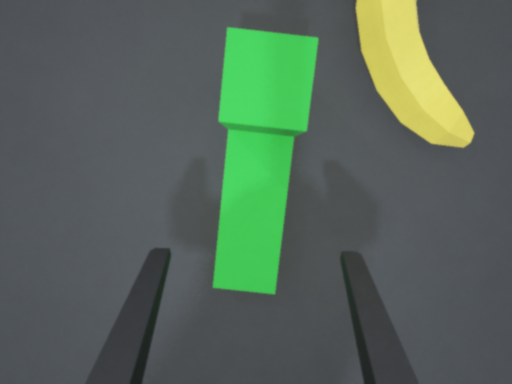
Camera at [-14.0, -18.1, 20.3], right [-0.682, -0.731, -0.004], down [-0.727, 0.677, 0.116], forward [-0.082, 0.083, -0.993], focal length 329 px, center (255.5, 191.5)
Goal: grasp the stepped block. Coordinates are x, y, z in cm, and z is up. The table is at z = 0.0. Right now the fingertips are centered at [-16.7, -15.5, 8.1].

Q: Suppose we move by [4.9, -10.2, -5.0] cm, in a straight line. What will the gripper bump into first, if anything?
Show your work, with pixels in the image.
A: Path of the gripper's tip: [255, 252] to [339, 15]
Height above the table: 8.1 cm to 3.1 cm
After 5.8 cm, a finger hits the stepped block at [225, 121].
Answer: The stepped block

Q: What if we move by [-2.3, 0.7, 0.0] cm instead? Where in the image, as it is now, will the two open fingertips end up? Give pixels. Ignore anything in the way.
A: [198, 305] and [365, 308]

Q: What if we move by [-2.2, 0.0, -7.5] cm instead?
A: [228, 240] and [334, 242]
